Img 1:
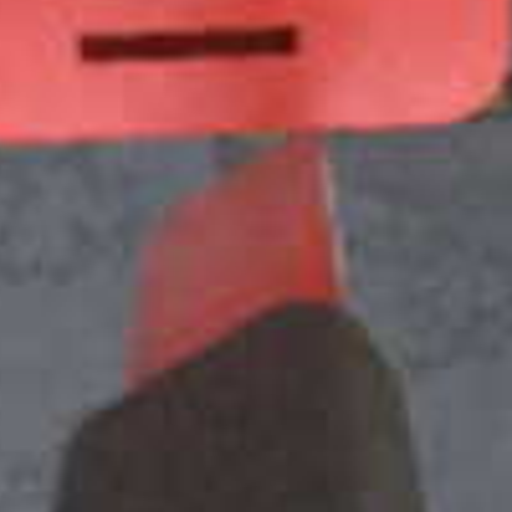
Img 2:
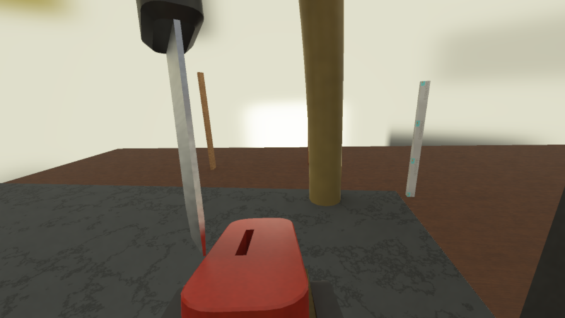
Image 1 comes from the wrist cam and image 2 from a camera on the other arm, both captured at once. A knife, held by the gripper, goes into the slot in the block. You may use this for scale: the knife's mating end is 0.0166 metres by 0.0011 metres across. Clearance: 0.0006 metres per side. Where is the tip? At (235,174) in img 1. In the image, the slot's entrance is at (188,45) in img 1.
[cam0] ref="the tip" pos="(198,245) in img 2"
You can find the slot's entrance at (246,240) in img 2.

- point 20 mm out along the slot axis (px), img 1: (166,96)
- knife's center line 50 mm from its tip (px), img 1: (234,445)
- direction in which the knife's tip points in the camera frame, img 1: [-0.09, -0.37, 0.92]
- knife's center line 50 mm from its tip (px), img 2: (170,25)
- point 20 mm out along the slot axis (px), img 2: (243,159)
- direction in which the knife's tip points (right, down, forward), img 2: [0.10, 0.99, 0.06]
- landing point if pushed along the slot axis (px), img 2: (198,246)
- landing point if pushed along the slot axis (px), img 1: (235,173)
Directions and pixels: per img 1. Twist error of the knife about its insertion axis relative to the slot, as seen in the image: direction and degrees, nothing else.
counterclockwise 30°
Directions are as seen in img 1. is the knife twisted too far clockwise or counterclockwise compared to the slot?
counterclockwise
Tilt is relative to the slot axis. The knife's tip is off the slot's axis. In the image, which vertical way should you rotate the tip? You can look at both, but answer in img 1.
Down
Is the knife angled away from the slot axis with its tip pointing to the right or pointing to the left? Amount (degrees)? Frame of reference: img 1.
left, 3 deg
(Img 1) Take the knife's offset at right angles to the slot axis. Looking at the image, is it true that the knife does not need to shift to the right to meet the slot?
Yes
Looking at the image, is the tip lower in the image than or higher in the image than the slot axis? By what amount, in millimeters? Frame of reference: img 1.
lower, 10.7 mm
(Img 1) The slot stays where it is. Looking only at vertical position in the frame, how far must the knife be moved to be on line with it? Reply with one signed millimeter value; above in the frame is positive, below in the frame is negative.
+10.7 mm
